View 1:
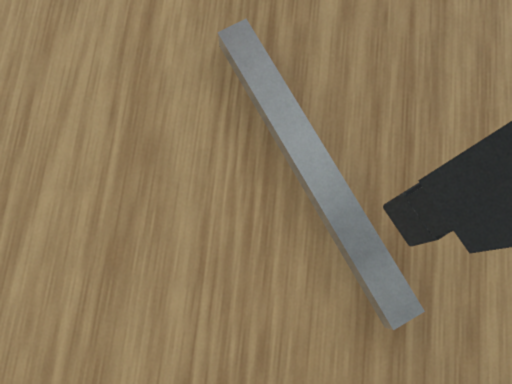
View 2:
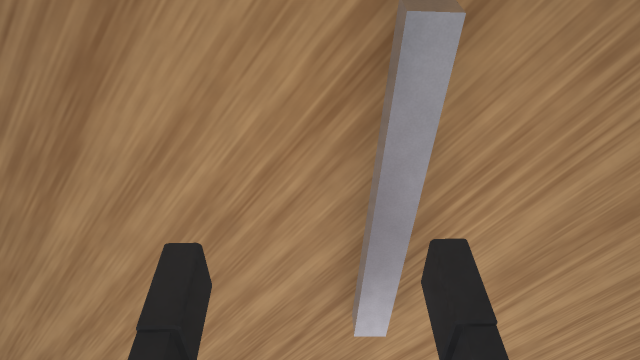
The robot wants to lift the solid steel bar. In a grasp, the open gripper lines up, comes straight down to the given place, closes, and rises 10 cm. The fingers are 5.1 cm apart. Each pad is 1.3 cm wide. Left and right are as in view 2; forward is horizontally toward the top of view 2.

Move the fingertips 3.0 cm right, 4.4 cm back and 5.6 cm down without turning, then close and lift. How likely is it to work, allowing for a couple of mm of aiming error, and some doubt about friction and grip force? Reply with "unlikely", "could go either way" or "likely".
could go either way

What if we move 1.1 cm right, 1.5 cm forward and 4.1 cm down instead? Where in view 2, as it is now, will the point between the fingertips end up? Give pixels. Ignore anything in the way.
(352, 117)

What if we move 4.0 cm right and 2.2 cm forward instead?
(512, 189)
